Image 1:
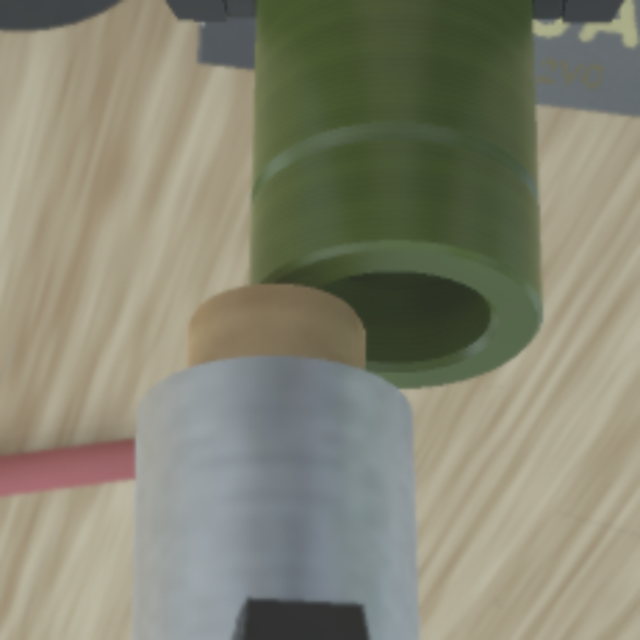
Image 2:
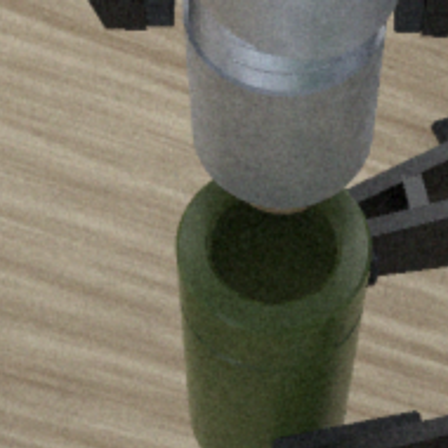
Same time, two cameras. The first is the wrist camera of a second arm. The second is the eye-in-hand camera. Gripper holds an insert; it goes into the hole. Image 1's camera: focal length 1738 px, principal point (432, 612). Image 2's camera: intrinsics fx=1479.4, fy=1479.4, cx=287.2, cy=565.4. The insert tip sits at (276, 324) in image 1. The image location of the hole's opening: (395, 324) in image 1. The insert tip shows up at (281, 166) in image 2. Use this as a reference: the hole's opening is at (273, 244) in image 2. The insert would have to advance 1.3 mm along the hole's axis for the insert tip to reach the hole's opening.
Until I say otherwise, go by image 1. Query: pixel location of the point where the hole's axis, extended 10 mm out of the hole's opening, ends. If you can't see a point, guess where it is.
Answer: (396, 466)

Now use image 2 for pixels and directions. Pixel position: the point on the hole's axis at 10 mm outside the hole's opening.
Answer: (276, 186)

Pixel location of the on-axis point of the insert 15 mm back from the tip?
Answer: (283, 72)

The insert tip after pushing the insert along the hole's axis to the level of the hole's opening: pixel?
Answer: (281, 173)

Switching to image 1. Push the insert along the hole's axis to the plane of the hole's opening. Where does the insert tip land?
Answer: (276, 306)

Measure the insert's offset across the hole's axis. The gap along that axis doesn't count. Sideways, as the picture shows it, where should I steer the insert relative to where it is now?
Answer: Further right

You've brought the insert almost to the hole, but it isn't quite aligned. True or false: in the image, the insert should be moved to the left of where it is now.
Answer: False

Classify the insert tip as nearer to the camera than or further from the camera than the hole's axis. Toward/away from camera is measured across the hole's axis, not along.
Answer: Nearer

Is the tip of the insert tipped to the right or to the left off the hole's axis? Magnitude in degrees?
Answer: Left, 1°
